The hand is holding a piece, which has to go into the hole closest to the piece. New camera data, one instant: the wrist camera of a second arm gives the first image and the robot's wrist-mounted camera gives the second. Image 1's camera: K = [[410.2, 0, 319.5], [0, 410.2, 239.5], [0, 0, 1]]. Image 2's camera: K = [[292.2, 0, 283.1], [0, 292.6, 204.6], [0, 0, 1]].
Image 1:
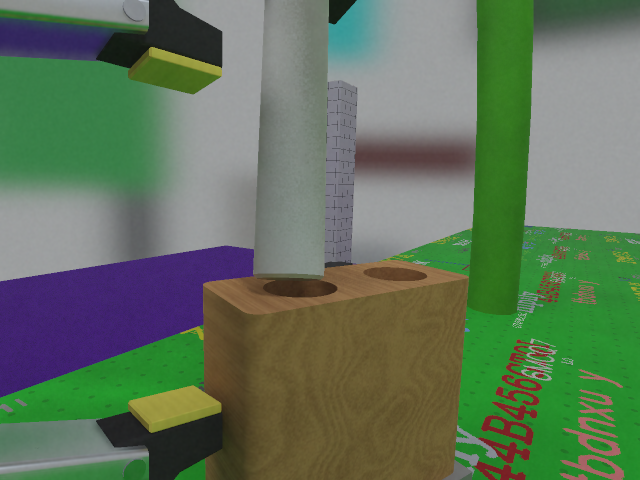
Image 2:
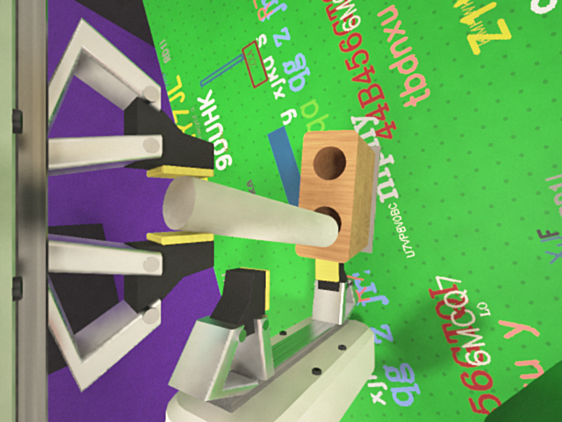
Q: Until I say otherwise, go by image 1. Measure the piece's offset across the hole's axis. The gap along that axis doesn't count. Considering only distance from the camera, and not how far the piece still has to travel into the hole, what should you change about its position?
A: Move it farther from the camera
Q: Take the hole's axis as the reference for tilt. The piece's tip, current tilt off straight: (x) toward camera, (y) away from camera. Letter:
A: x
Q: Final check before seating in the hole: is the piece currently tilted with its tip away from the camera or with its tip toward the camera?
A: It is tilted with its tip 16° toward the camera.
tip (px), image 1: (288, 279)
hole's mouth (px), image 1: (300, 287)
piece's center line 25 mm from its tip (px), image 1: (291, 188)
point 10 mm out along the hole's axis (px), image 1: (301, 251)
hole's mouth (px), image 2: (324, 223)
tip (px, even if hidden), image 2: (324, 231)
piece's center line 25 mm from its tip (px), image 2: (301, 226)
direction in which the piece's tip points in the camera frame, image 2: [0.61, 0.17, 0.77]
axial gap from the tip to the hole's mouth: 3.0 mm
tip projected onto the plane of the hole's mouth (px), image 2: (326, 230)
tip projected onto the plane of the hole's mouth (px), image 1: (288, 290)
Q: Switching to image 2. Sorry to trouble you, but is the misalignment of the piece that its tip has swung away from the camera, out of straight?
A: No
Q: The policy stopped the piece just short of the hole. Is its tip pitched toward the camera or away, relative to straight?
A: Its tip is pitched toward the camera.
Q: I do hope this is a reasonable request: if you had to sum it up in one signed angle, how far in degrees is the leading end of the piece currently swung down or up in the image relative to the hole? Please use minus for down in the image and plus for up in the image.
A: -13°
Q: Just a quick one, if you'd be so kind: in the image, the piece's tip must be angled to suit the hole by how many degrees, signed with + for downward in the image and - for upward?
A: -13°
